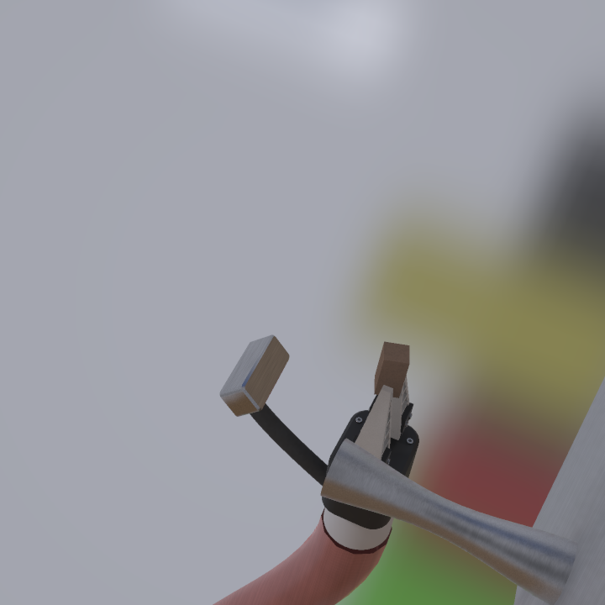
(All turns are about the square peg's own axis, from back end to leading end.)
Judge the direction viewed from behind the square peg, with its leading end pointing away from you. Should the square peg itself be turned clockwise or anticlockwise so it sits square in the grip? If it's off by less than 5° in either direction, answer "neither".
anticlockwise
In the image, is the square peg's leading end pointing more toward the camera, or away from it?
toward
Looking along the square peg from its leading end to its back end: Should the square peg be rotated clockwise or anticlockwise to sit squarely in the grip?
clockwise
